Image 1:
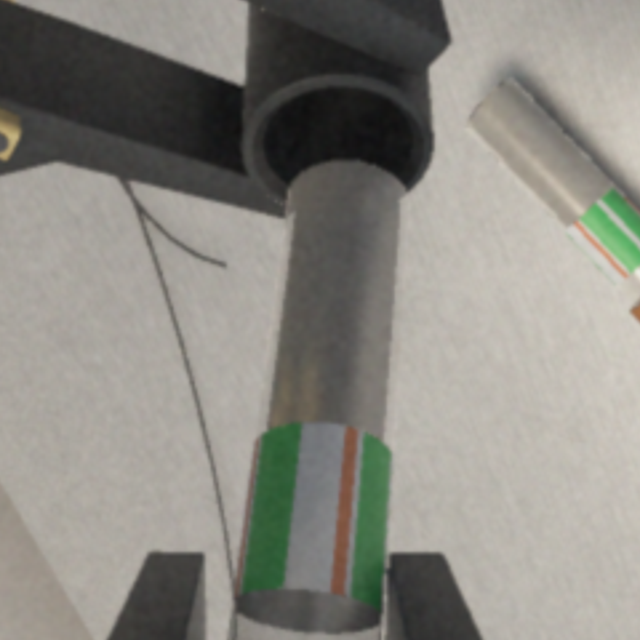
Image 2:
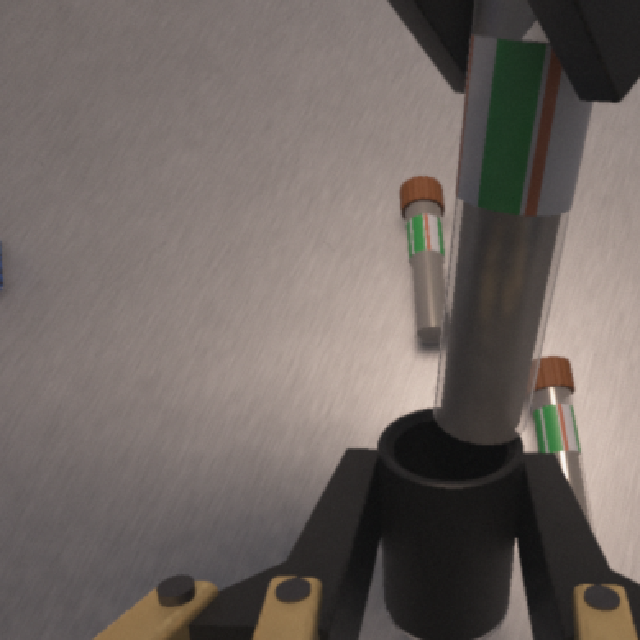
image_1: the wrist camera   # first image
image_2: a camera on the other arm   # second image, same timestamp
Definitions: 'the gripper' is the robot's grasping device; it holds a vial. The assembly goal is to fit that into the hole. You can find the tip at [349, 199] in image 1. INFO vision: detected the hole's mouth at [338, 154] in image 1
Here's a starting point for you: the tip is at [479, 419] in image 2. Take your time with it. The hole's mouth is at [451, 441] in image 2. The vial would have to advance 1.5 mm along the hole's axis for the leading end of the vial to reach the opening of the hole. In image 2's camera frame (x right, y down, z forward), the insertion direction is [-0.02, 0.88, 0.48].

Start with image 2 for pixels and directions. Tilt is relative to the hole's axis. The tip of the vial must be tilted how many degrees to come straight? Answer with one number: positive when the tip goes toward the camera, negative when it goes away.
+4°
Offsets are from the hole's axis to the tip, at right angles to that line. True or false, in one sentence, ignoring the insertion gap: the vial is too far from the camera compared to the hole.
True, it is too far from the camera.
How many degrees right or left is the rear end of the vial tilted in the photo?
4° right.
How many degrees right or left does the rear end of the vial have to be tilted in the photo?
4° left.
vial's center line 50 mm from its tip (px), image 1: [320, 485]
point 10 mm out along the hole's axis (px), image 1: [339, 204]
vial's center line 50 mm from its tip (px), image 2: [517, 170]
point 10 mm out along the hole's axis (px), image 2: [452, 397]
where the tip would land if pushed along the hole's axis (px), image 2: [479, 425]
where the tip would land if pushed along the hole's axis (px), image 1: [348, 192]
